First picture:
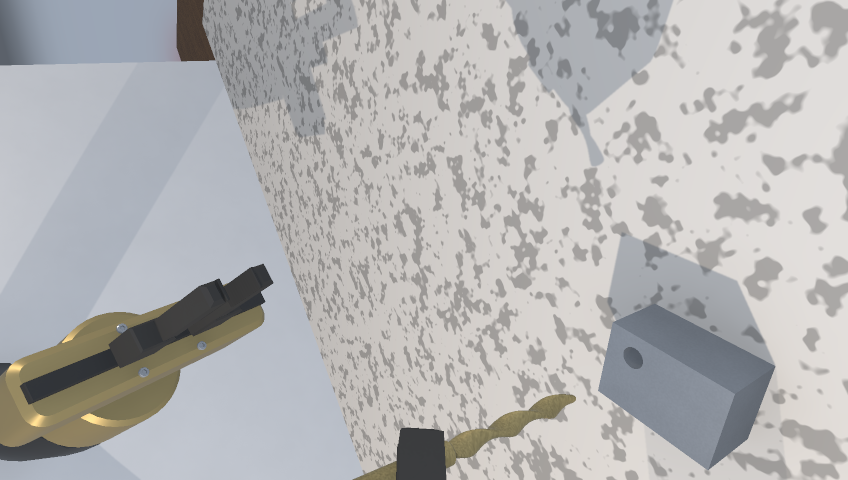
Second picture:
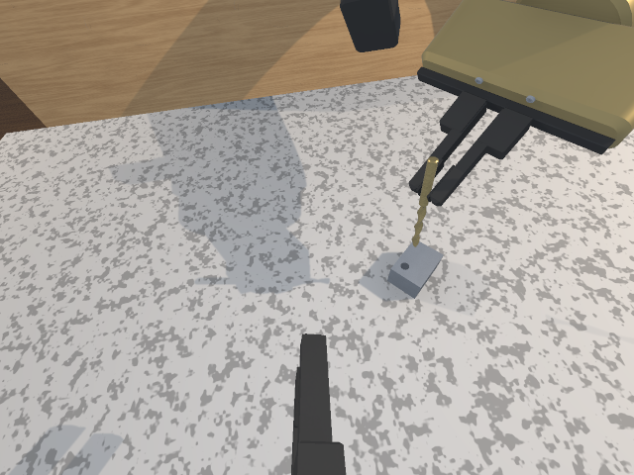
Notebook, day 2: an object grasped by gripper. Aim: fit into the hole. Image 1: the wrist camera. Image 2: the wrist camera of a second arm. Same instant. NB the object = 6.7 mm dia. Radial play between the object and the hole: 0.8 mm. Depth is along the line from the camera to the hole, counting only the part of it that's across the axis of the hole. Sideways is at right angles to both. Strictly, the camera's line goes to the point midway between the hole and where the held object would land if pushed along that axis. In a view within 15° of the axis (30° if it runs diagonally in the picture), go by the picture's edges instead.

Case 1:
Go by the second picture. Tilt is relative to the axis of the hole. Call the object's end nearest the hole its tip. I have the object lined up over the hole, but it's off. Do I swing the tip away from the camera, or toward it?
Away from the camera.

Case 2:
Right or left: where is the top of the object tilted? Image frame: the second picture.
left

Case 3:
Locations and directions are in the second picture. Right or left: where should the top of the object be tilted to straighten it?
right

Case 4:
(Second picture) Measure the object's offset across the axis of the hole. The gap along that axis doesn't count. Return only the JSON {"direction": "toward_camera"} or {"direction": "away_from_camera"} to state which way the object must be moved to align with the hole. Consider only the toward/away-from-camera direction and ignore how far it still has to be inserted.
{"direction": "toward_camera"}

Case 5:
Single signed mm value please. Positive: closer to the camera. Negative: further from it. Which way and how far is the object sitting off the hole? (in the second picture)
-2.2

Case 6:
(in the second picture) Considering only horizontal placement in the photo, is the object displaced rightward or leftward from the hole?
It's displaced rightward.
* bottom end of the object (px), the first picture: [568, 399]
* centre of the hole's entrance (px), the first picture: [632, 358]
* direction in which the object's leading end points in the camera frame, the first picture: [0.81, -0.12, 0.57]
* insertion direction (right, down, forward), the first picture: [0.83, -0.20, 0.52]
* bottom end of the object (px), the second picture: [414, 244]
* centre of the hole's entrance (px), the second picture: [404, 266]
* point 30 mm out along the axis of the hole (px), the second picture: [411, 249]
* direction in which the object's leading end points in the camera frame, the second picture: [0.13, 0.63, 0.76]
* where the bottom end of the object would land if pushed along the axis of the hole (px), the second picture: [406, 264]
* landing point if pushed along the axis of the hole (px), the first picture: [638, 362]
